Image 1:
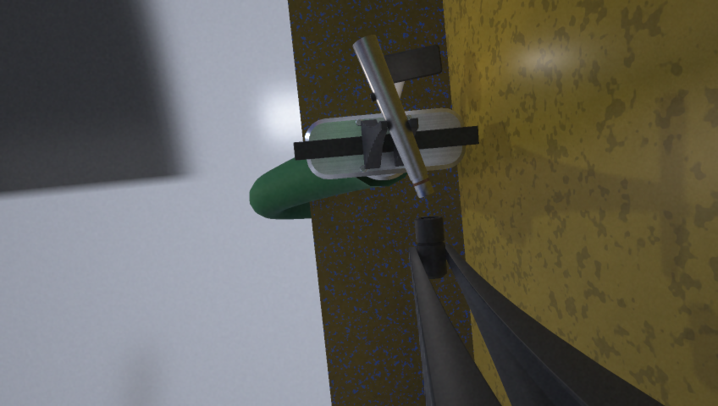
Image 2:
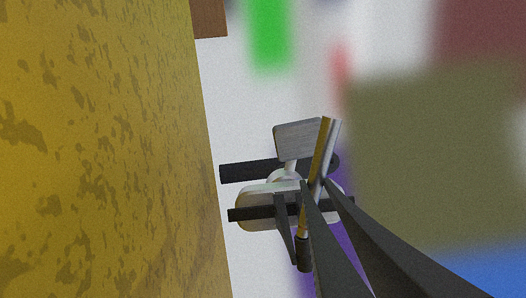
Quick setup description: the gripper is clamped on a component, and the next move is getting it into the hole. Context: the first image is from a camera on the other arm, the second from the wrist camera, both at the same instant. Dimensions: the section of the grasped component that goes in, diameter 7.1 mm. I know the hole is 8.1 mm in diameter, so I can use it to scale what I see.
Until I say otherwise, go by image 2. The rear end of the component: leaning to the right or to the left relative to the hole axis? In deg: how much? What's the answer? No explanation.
Right, 17.3°

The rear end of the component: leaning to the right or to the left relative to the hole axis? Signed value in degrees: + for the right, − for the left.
17.3

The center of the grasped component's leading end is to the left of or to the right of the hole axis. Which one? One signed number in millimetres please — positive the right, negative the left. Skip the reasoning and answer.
-1

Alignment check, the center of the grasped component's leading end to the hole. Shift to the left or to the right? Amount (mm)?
Right, 1 mm

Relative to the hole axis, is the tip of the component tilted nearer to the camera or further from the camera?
Nearer

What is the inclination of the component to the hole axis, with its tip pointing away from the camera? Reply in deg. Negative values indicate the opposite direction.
-2.3

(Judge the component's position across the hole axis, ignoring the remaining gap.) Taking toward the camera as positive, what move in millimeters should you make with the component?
-12 mm

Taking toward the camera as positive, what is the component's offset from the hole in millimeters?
12 mm
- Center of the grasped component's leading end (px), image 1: [426, 195]
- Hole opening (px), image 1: [428, 217]
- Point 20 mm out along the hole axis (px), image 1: [424, 168]
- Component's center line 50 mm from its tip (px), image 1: [382, 86]
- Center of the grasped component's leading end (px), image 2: [301, 235]
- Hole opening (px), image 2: [303, 236]
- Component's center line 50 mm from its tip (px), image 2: [322, 154]
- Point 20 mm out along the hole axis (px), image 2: [300, 207]
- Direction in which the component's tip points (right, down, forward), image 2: [-0.19, 0.95, 0.26]
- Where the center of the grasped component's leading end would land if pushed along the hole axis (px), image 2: [303, 248]
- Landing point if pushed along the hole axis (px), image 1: [428, 215]

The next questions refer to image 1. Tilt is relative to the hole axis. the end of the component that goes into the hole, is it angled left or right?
right
